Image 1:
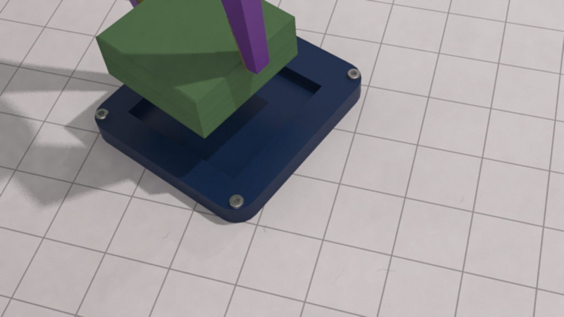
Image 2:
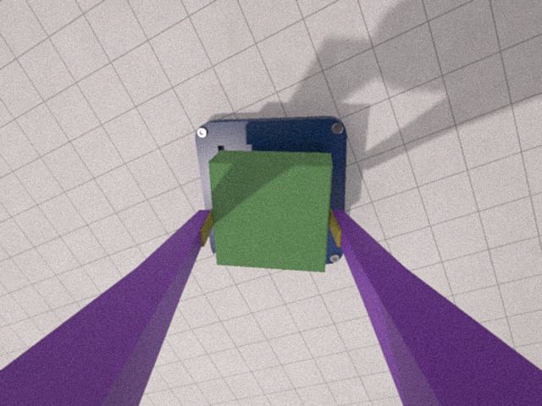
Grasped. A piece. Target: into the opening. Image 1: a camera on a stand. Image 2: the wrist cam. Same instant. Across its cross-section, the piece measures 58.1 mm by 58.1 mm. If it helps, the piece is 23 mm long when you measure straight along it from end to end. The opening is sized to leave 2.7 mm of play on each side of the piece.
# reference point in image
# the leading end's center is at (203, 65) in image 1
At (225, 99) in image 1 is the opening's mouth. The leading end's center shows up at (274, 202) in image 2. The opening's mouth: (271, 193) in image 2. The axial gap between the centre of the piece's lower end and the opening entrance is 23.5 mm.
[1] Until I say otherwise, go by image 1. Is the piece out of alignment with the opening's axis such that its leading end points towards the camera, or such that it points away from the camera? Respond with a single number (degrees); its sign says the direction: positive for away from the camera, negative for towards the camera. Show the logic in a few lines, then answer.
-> Leading end at (203, 65)
20 mm back along its center line: (196, 31)
If it were straight, that would be at (196, 32)
The difference has a component of 0.5 px away from the camera
At about 1.72 px/mm, that's 0.5 / 1.72 = 0.3 mm
Its tail end leans asin(0.3 / 20) = 1° that way, so its leading end points towards the camera
So: -1

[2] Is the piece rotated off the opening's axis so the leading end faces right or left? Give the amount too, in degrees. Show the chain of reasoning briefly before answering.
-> Leading end at (203, 65)
20 mm back along its center line: (196, 31)
If it were straight, that would be at (196, 32)
The difference has a component of 0.6 px left
At about 2.44 px/mm, that's 0.6 / 2.44 = 0.2 mm
Its tail end leans asin(0.2 / 20) = 1° that way, so its leading end points right
So: Right, 1°

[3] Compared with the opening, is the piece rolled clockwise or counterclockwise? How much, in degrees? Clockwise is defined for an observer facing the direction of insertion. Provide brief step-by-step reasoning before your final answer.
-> Across its leading end, its midline runs from (156, 104) to (247, 27)
Matched to the opening, that would run from (158, 106) to (244, 26)
So it's rolled about 3° clockwise
So: Clockwise, 3°
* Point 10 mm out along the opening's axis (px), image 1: (222, 84)
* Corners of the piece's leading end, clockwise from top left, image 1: (111, 74), (202, 2), (295, 55), (204, 137)
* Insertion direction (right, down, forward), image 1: [0.05, 0.57, 0.82]
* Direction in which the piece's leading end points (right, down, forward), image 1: [0.07, 0.58, 0.81]
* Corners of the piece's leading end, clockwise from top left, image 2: (222, 151), (329, 154), (323, 249), (228, 243)
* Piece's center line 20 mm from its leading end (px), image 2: (270, 217)
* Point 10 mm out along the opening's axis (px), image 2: (269, 199)
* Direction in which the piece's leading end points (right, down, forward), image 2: [0.13, -0.39, 0.91]
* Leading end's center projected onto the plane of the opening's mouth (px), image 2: (279, 187)
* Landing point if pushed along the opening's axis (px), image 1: (210, 99)
